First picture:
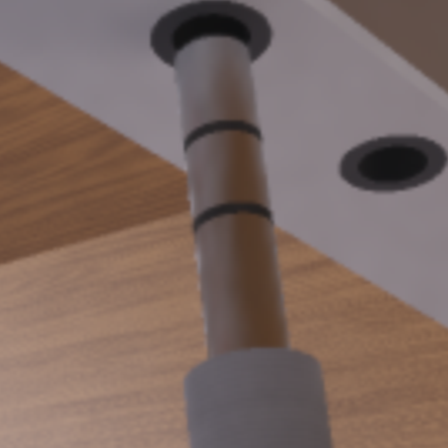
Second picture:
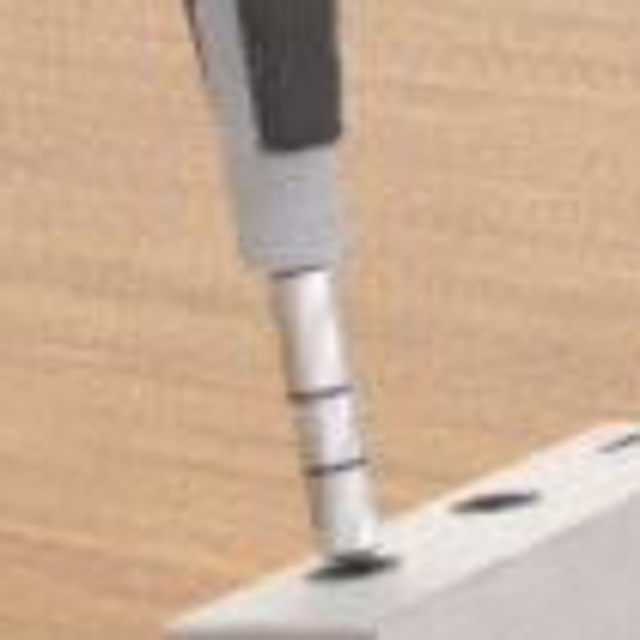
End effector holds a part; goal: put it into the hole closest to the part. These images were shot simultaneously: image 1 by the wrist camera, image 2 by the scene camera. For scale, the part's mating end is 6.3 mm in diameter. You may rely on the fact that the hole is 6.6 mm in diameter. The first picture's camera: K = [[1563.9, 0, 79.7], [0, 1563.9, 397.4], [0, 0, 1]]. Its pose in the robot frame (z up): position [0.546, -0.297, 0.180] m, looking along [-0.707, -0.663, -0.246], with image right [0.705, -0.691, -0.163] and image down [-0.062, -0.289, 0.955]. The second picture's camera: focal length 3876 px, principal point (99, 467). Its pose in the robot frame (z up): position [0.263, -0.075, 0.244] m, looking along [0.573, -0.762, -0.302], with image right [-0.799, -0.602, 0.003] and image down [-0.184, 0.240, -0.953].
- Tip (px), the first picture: (210, 50)
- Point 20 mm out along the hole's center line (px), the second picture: (320, 376)

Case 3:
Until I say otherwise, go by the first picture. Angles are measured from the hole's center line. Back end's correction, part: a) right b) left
b

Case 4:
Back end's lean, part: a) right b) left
a
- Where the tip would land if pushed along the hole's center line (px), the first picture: (210, 37)
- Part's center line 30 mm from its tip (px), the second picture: (296, 265)
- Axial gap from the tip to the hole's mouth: 1.3 mm
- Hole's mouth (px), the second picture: (352, 569)
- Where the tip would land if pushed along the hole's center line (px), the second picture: (352, 569)
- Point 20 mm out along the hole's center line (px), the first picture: (217, 248)
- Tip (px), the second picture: (350, 557)
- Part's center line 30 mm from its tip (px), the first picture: (252, 377)
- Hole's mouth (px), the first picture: (210, 37)
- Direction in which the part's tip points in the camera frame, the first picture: [-0.07, -0.91, 0.40]
